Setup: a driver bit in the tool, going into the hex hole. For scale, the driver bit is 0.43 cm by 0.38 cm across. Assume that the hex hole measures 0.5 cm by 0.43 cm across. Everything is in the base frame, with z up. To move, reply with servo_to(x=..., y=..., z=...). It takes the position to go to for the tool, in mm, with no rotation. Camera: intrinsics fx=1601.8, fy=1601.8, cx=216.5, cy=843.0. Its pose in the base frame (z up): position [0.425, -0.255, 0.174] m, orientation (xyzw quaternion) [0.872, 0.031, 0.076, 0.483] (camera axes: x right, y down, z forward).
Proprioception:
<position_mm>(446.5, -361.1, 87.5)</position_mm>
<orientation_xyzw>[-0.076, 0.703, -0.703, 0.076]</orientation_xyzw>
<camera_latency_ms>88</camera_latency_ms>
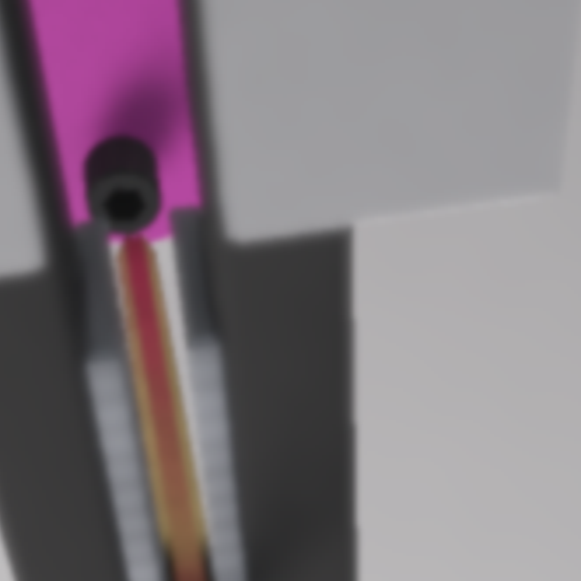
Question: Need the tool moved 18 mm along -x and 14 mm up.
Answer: servo_to(x=428.5, y=-361.1, z=101.5)
